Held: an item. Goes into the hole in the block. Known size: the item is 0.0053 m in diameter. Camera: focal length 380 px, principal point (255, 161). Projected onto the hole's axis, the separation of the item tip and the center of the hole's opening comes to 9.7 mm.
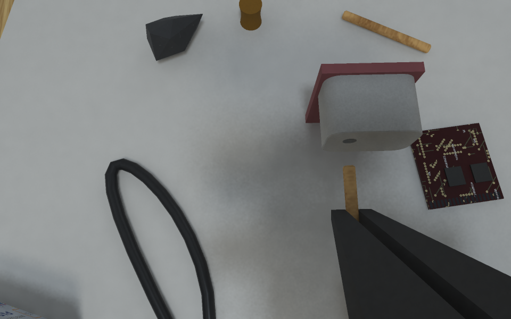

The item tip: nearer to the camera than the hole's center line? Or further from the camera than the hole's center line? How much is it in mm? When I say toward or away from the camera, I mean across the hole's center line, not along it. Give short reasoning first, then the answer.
Leading end at (348, 165), hole at (349, 141)
Gap along the axis ≈ 9.7 mm
Pushed straight in, it lands at (346, 144)
Its miss has a component of 2.8 px further from the camera
Scale that way ≈ 0.72 px/mm
Offset = 2.8 / 0.72 = 3.9 mm
Final answer: further, 3.9 mm
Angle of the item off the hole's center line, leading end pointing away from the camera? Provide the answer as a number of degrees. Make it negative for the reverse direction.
-12
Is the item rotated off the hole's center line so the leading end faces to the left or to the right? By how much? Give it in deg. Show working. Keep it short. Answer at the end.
Leading end at (348, 165)
20 mm back along its center line: (352, 212)
If it were straight, that would be at (353, 211)
The difference has a component of 0.9 px to the left
At about 2.44 px/mm, that's 0.9 / 2.44 = 0.4 mm
Its back end leans asin(0.4 / 20) = 1° that way, so its leading end points to the right
Final answer: right, 1 degree
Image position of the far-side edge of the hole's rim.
(349, 143)
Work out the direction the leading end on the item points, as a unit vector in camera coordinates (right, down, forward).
[-0.06, -1.00, 0.08]
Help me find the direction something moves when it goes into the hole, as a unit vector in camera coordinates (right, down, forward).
[-0.02, -0.96, 0.28]
